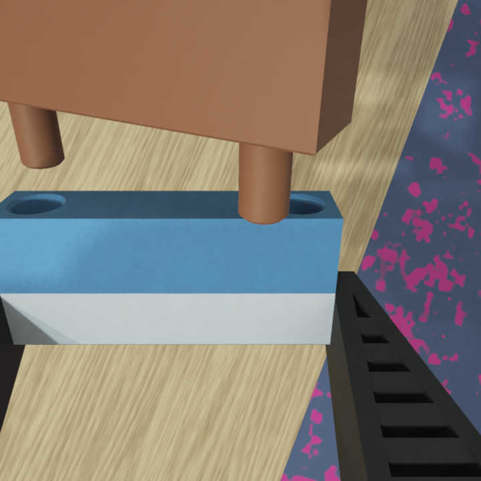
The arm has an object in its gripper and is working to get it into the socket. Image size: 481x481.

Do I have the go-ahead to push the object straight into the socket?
No. Swing the object's back end 4° to the far side, pivoting on its leading end. Roll it 27° counterclockwise, as seen from its back end. Move the object 3.9 mm right. Then guide it straight in.

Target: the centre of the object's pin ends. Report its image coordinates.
(141, 186)

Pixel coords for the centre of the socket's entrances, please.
(167, 203)

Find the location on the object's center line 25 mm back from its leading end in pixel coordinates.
(124, 12)

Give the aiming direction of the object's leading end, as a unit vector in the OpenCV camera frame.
[-0.01, 0.87, 0.50]

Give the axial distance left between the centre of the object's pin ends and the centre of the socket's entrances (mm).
3.1 mm

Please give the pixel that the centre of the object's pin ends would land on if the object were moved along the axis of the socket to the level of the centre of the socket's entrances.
(143, 204)

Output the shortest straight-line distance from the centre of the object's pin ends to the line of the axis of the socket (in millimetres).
3.9 mm
